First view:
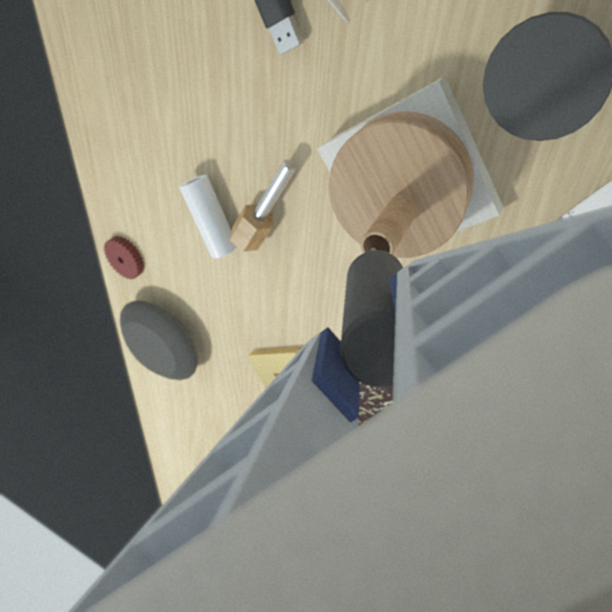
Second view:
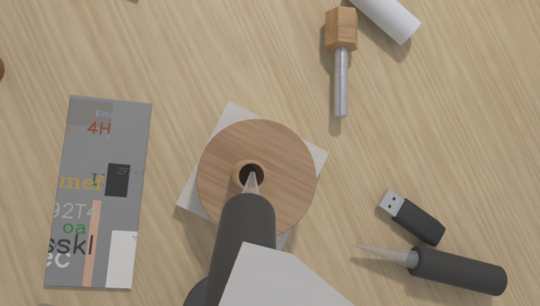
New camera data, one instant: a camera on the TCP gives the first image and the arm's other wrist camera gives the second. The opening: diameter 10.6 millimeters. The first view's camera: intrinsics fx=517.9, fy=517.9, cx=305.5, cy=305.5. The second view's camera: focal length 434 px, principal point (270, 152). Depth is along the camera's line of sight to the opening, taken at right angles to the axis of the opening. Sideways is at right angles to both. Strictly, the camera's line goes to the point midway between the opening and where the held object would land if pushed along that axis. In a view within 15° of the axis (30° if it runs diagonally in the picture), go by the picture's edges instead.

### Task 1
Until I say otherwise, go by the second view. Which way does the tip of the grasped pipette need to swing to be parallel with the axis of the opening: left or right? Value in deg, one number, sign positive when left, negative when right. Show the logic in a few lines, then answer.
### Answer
Tip at (252, 173)
30 mm back along its center line: (249, 207)
If it were straight, that would be at (260, 175)
The difference has a component of 10.7 px left
At about 2.91 px/mm, that's 10.7 / 2.91 = 3.7 mm
Its back end leans asin(3.7 / 30) = 7° that way, so its tip points right
Answer: 7

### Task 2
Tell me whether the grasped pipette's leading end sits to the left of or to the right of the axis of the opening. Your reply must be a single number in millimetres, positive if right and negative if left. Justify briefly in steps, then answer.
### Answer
Tip at (252, 173), opening at (251, 175)
Gap along the axis ≈ 1.5 mm
Pushed straight in, it lands at (252, 173)
Its miss has a component of 0.7 px right
Scale that way ≈ 2.42 px/mm
Offset = 0.7 / 2.42 = 0.3 mm
Answer: 0.3

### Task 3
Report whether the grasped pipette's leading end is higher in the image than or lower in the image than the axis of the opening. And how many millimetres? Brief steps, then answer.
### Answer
Tip at (252, 173), opening at (251, 175)
Gap along the axis ≈ 1.5 mm
Pushed straight in, it lands at (252, 173)
Its miss has a component of 2.5 px toward the top of the picture
Scale that way ≈ 2.43 px/mm
Offset = 2.5 / 2.43 = 1.0 mm
Answer: higher, 1.0 mm

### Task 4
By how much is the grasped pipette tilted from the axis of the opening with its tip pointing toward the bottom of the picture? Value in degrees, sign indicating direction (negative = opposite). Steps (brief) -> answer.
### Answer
Tip at (252, 173)
30 mm back along its center line: (249, 207)
If it were straight, that would be at (260, 175)
The difference has a component of 32.4 px toward the bottom of the picture
At about 2.93 px/mm, that's 32.4 / 2.93 = 11.1 mm
Its back end leans asin(11.1 / 30) = 22° that way, so its tip points toward the top of the picture
Answer: -22
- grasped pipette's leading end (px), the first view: (373, 250)
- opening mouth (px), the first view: (376, 247)
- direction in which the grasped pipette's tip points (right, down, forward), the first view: [0.10, -0.33, 0.94]
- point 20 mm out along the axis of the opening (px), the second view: (256, 177)
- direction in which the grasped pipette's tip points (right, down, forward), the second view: [0.00, -0.35, 0.94]
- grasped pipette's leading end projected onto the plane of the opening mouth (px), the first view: (374, 248)
